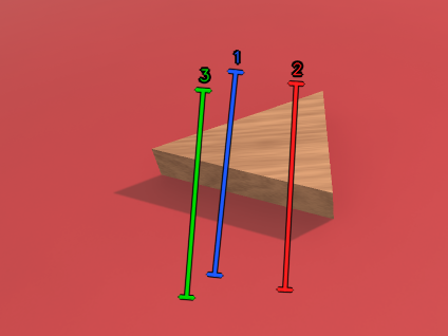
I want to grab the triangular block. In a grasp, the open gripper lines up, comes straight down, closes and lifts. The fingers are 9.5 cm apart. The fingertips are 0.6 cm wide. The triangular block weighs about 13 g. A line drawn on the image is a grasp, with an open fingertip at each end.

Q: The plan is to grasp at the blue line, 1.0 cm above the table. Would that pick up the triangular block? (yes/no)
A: yes
